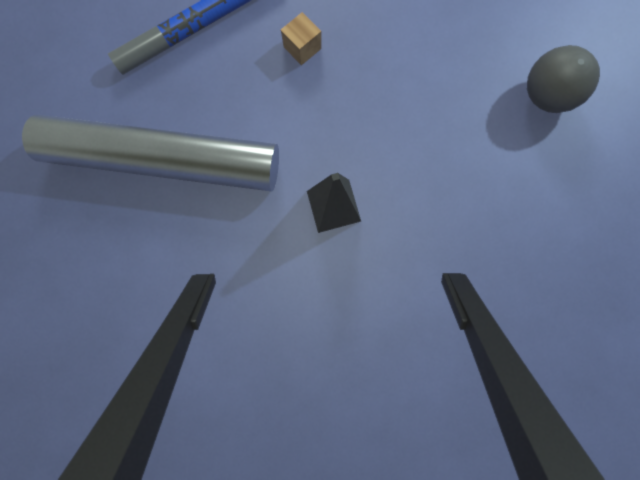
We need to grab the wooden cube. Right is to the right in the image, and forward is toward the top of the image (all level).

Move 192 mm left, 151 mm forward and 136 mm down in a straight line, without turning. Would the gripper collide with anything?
Yes
